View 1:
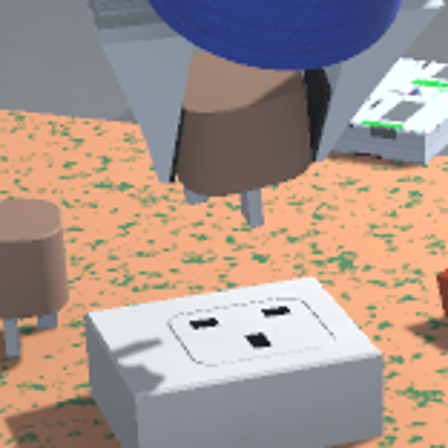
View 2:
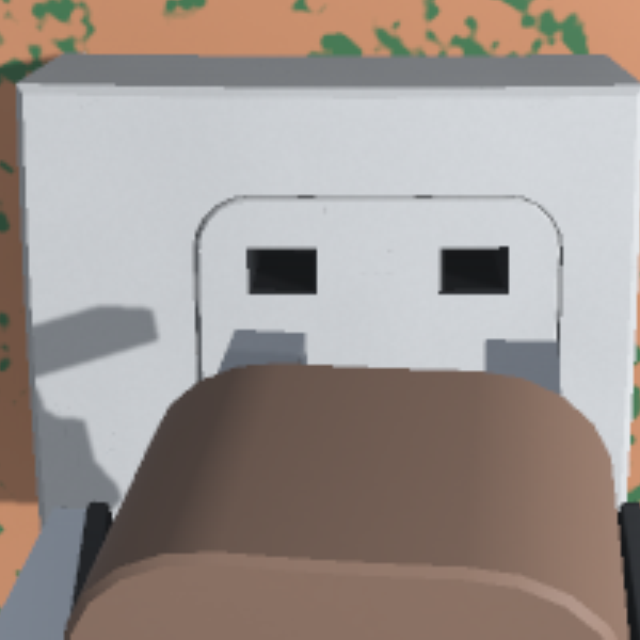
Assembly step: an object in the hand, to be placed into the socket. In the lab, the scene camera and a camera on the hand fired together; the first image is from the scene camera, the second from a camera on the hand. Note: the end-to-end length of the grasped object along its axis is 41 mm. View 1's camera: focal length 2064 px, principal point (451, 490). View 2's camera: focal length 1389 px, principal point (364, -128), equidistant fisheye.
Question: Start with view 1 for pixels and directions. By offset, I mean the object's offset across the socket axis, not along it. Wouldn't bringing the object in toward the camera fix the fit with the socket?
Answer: Yes

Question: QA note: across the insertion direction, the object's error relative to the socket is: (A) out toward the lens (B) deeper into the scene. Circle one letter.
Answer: B

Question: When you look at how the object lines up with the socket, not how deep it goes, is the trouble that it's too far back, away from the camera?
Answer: Yes

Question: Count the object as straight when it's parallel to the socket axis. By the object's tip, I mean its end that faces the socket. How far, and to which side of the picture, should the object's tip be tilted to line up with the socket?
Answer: 3.2° to the left

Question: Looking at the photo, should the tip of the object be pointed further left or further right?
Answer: It should be pointed further left.

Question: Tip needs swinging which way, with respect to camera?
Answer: Toward the camera.
